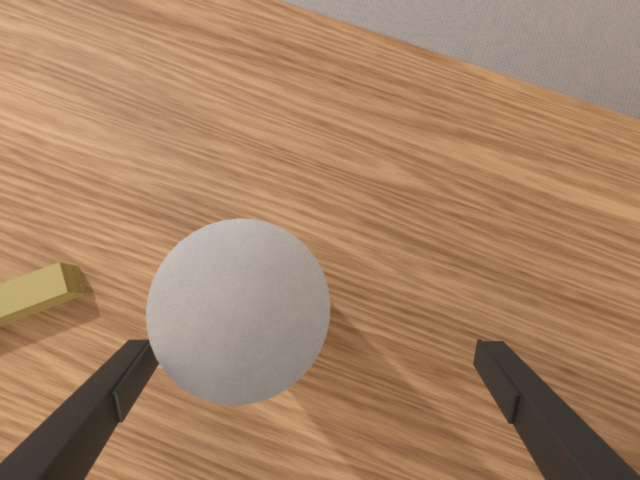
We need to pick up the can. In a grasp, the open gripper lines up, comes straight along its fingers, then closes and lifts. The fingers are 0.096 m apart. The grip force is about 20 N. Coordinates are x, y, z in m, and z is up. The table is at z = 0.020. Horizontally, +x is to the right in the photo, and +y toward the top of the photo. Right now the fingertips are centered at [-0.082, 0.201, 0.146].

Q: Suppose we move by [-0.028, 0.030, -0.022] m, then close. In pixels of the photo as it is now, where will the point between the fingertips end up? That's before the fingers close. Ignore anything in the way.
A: [242, 261]

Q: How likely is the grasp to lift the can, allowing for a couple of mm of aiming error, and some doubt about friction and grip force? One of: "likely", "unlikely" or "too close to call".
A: likely
